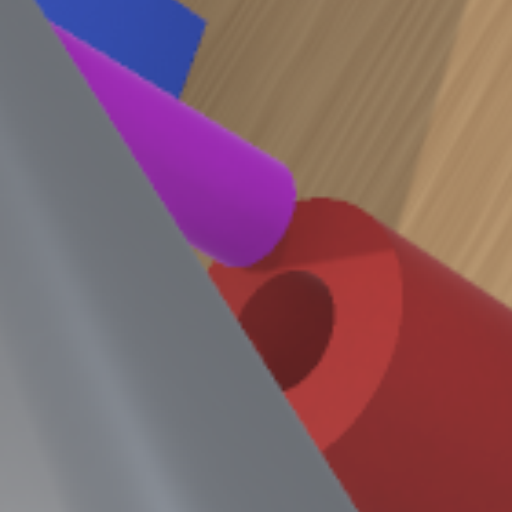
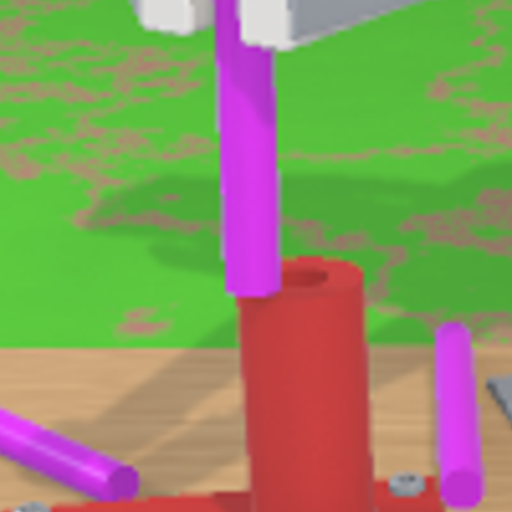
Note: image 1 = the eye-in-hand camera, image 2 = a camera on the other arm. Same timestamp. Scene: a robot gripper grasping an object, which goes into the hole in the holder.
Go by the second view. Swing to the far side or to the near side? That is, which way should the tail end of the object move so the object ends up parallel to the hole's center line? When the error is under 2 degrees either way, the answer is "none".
none
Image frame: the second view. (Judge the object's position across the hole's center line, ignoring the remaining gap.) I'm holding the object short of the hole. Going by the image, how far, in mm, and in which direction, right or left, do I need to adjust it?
7.1 mm, right
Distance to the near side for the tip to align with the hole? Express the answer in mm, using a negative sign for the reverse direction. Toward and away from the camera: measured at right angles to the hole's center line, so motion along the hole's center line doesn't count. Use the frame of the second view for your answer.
-6.3
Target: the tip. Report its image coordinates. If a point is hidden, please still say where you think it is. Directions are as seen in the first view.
[251, 212]
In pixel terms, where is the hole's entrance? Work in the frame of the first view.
[281, 331]
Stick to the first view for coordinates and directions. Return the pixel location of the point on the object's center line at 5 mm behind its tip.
[197, 180]
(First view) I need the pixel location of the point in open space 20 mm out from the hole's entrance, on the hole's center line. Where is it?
[57, 190]
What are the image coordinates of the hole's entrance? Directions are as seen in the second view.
[299, 277]
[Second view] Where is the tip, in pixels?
[253, 287]
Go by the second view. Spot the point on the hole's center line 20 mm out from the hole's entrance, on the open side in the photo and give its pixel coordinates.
[292, 153]
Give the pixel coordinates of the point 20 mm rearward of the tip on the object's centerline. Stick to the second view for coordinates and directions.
[248, 160]
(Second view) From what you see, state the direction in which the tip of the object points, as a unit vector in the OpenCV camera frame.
[-0.03, 0.94, 0.34]
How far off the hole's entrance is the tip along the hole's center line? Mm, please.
1.1 mm
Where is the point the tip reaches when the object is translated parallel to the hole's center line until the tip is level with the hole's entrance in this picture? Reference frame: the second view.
[253, 294]
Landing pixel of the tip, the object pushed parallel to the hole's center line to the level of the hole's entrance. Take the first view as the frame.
[262, 220]
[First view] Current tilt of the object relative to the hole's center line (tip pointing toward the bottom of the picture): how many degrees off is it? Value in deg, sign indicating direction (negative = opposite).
-1.8
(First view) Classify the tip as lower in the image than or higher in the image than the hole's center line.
higher
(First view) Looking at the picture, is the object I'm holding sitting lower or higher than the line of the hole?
higher
